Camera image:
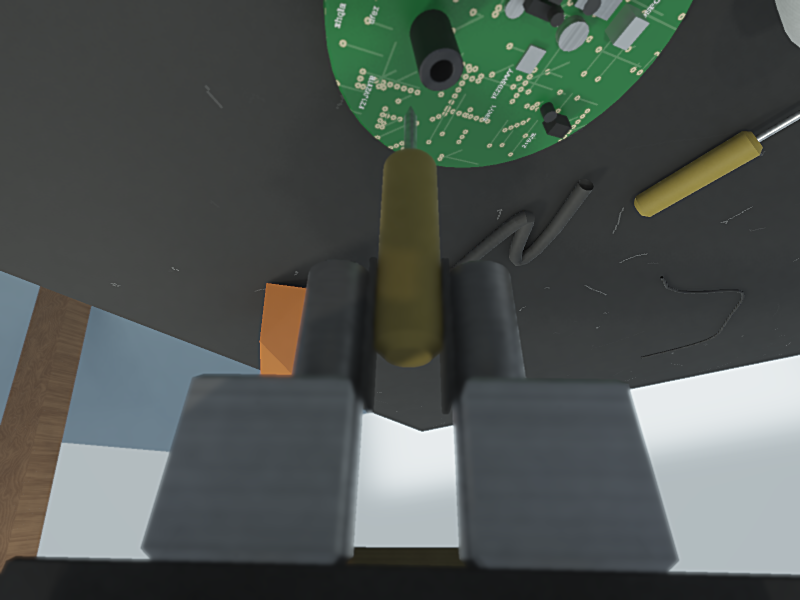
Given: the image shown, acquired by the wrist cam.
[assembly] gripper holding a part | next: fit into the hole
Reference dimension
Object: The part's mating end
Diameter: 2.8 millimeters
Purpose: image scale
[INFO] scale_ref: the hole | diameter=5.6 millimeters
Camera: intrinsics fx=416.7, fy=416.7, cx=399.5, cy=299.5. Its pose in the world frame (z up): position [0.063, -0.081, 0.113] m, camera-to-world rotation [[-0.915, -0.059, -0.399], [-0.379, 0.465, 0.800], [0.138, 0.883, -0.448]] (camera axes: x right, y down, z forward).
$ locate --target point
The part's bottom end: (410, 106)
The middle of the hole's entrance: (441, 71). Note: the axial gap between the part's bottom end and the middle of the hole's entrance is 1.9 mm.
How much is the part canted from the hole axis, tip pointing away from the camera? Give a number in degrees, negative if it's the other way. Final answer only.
8
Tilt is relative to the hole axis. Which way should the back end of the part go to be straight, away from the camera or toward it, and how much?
Away from the camera, 8 degrees.
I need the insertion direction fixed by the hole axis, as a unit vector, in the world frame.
[0.00, 0.00, -1.00]
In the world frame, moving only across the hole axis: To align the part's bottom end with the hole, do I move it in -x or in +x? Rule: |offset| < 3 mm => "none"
-x
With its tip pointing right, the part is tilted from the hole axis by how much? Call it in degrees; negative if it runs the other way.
7
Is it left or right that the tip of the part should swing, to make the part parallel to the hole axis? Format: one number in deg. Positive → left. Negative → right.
7
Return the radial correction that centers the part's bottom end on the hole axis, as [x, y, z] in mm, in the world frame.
[-4.2, -9.4, 0.0]
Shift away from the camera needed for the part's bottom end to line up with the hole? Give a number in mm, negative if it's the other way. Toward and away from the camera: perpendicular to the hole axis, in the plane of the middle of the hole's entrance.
-4.8
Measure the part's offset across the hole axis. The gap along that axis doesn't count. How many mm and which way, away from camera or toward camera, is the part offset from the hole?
4.8 mm away from the camera.
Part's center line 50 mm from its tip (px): (409, 270)
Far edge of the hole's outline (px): (443, 82)
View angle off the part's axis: 33°
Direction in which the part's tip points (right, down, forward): [0.02, -0.84, 0.54]
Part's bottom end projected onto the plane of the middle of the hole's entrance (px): (409, 101)
